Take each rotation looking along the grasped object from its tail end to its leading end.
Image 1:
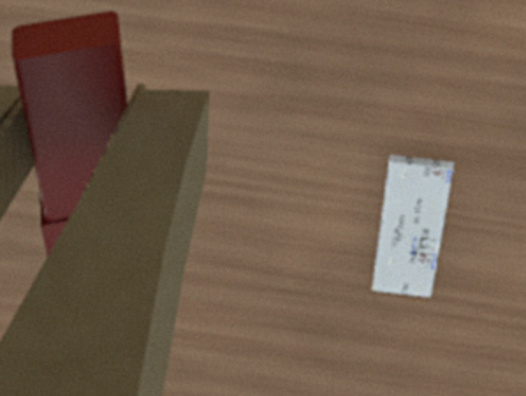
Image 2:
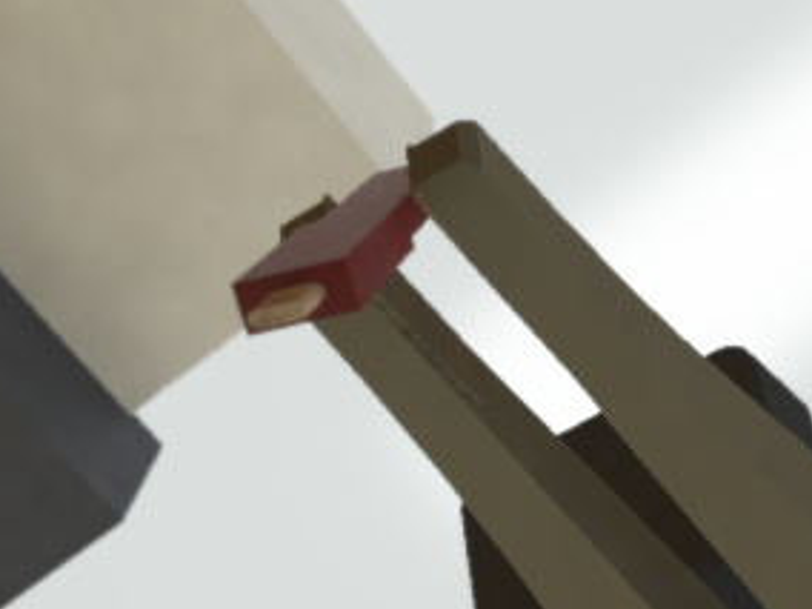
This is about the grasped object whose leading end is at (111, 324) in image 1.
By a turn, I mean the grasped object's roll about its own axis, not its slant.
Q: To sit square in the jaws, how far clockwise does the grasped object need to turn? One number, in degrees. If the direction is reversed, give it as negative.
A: 16.0
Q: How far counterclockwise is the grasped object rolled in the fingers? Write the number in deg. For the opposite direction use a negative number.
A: 16.0
